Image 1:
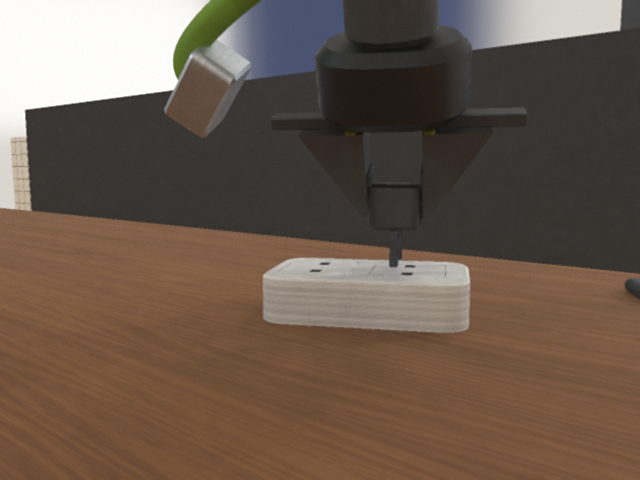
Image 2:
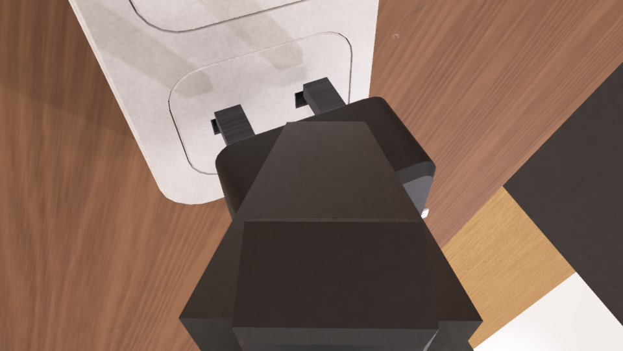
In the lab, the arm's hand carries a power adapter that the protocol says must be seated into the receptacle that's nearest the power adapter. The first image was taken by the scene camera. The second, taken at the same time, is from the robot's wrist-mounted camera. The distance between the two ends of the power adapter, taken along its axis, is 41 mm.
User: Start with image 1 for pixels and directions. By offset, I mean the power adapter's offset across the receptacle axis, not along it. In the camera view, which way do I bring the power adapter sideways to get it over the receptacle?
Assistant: To the right
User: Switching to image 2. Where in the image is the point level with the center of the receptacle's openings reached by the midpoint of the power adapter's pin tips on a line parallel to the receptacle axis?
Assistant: (267, 90)
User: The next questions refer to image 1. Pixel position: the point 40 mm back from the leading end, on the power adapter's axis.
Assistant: (396, 184)
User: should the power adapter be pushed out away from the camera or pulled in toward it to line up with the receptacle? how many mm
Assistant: pulled in toward the camera, 0.6 mm
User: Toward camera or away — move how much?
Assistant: 0.6 mm toward the camera.
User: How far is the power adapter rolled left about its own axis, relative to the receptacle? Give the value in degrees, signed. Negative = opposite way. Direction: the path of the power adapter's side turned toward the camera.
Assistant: 0
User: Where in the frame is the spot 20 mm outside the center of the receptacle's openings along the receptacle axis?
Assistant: (409, 230)
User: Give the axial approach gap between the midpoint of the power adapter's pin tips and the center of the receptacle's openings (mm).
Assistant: 3.4 mm
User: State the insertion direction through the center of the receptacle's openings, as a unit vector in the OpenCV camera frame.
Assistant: [0.00, 0.99, 0.13]
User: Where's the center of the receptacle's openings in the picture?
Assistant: (408, 269)
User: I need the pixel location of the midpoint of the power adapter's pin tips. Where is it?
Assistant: (395, 263)
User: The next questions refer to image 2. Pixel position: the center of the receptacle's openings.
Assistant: (269, 109)
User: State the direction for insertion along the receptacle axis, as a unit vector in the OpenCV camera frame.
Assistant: [-0.40, -0.72, 0.56]
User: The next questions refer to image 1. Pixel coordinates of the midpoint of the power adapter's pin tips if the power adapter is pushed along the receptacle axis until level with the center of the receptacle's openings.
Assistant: (395, 269)
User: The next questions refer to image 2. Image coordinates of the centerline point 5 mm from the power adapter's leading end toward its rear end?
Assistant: (279, 112)
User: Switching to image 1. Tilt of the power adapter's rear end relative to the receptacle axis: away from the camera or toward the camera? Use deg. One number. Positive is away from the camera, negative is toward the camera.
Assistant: 0
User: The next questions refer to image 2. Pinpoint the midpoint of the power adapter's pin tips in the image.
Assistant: (272, 98)
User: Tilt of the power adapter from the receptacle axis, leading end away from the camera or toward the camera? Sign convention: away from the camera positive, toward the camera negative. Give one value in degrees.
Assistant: 0
